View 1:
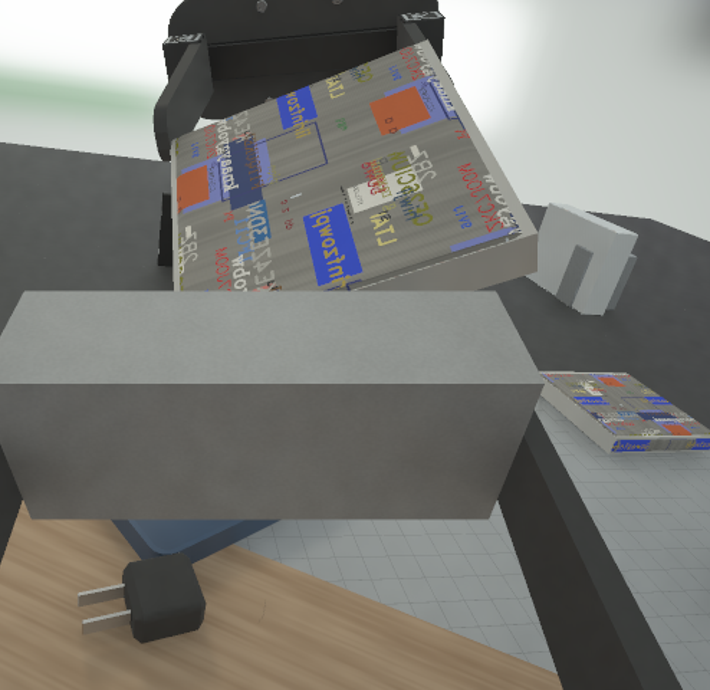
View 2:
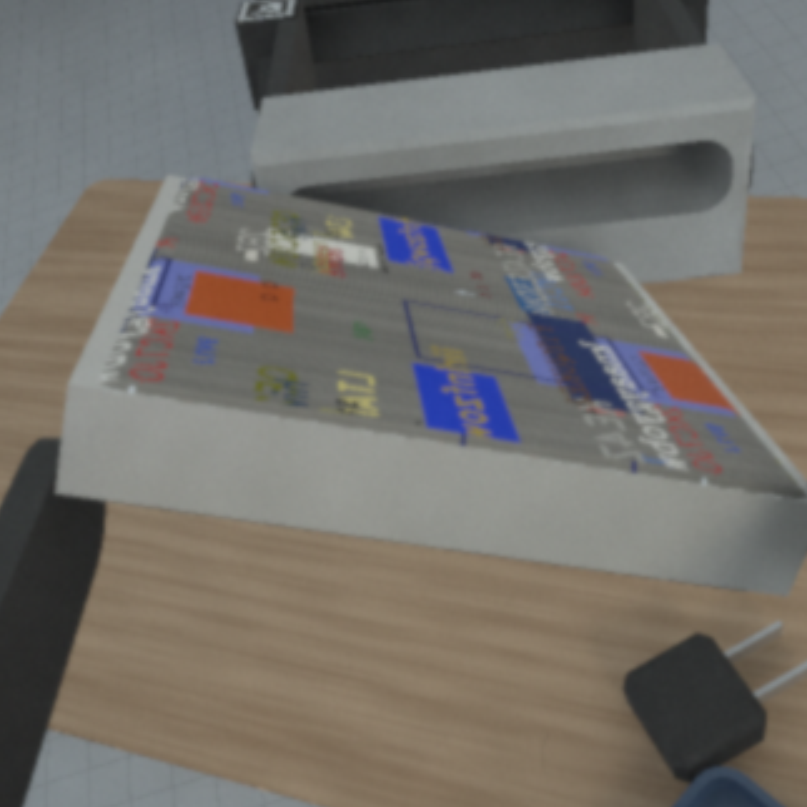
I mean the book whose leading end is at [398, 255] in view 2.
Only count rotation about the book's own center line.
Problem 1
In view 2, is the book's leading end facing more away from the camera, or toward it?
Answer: away

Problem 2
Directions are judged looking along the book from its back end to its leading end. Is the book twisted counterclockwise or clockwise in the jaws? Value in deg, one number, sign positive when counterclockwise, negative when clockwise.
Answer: -13.7
